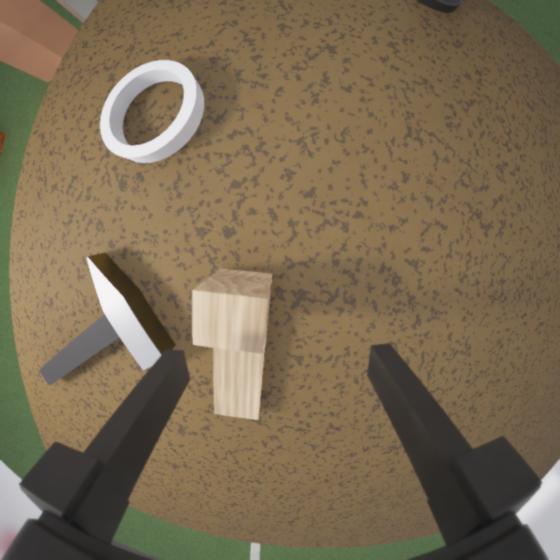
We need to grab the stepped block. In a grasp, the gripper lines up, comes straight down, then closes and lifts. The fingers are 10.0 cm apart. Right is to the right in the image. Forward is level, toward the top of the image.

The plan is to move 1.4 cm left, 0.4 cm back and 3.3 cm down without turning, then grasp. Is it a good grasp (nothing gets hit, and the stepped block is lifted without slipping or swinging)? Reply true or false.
true

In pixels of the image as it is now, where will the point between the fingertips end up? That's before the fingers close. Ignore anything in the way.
(256, 344)

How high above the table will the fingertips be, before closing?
6.2 cm

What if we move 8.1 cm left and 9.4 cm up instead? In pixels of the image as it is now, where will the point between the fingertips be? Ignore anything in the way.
(37, 472)

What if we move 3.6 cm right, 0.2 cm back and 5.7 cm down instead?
(326, 327)
